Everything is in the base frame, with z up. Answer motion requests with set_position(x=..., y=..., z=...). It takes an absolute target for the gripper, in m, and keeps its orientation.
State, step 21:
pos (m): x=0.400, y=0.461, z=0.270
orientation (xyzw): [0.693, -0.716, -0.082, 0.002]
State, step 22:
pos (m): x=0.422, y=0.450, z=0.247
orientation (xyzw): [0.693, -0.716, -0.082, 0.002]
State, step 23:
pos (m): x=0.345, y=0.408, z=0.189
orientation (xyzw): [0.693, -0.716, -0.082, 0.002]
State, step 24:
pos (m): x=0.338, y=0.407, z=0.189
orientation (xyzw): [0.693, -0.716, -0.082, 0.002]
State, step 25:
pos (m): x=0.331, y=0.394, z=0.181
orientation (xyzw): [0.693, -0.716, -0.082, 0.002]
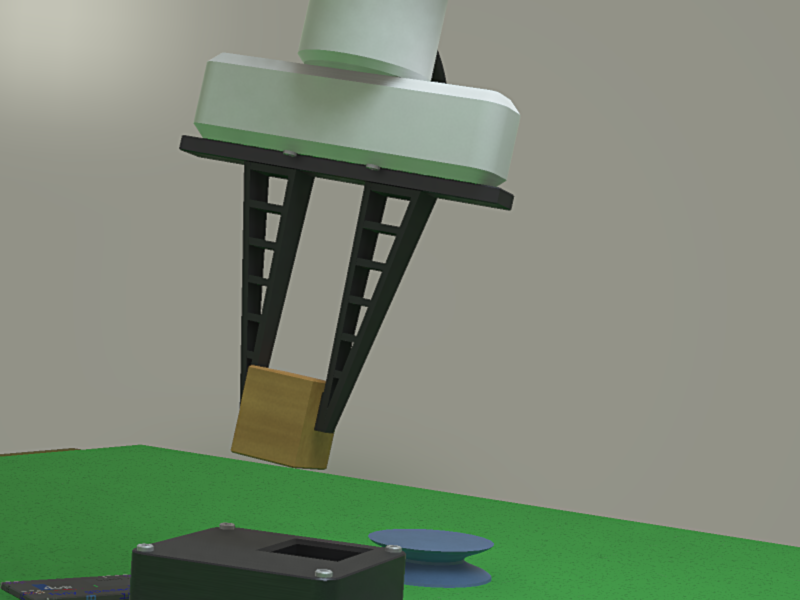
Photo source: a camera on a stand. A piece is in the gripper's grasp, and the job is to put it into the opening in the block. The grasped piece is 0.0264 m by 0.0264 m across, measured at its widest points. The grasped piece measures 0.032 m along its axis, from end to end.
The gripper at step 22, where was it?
x=0.422, y=0.450, z=0.247

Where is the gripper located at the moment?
x=0.331, y=0.394, z=0.181

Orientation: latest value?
[0.693, -0.716, -0.082, 0.002]
